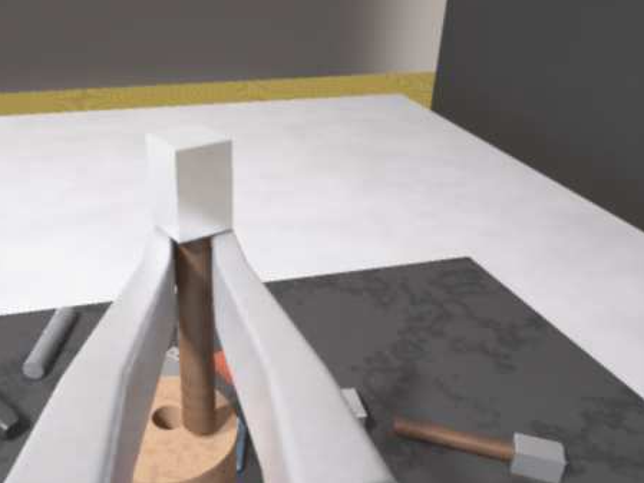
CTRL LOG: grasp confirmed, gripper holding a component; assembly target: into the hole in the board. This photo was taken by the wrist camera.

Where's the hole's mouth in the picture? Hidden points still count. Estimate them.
(168, 417)
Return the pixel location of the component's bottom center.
(199, 421)
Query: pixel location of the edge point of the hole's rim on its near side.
(168, 430)
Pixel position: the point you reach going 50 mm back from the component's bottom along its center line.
(193, 257)
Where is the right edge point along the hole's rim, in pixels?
(186, 416)
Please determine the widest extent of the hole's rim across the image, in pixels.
35 px
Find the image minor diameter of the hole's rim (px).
25 px
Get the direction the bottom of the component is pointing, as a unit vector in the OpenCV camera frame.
[0.03, 0.91, 0.42]
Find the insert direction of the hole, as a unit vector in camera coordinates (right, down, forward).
[0.01, 0.90, 0.44]
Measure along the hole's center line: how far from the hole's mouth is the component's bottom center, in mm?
2.8 mm
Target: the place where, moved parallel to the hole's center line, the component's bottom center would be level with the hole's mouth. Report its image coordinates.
(199, 429)
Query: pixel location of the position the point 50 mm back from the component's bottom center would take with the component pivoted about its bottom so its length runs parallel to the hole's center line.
(196, 259)
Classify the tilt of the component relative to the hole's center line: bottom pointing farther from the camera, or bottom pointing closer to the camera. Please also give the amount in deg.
closer, 1 deg
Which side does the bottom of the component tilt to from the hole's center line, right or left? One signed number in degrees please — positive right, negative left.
+1
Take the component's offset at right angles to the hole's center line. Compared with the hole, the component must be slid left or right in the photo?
Left
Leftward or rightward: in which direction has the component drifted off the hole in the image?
Rightward
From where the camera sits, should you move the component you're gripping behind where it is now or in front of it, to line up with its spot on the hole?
Behind
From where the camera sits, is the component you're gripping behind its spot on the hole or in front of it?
In front
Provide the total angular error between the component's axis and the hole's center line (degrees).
2 deg
